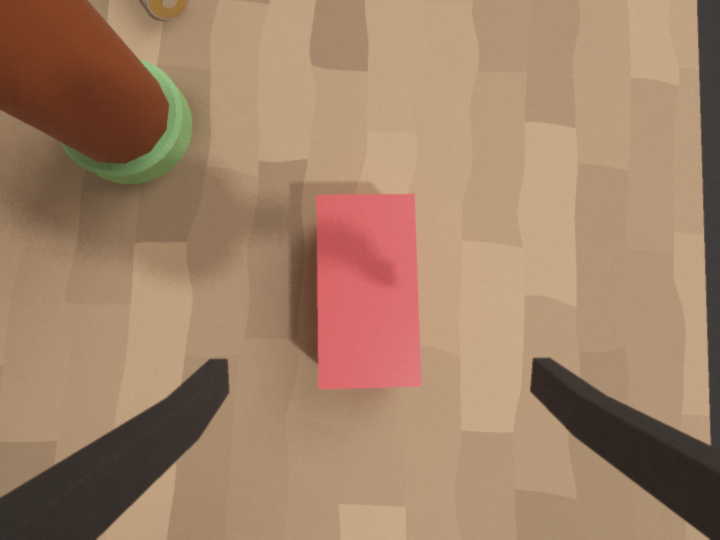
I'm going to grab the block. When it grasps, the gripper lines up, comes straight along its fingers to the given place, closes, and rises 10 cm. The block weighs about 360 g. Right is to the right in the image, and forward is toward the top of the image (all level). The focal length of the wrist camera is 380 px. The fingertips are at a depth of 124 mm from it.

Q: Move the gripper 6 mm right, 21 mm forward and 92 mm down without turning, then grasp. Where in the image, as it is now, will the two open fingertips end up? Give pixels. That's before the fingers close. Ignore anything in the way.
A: (293, 308) and (465, 308)

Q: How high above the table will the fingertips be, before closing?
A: 63 mm

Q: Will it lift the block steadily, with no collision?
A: No.
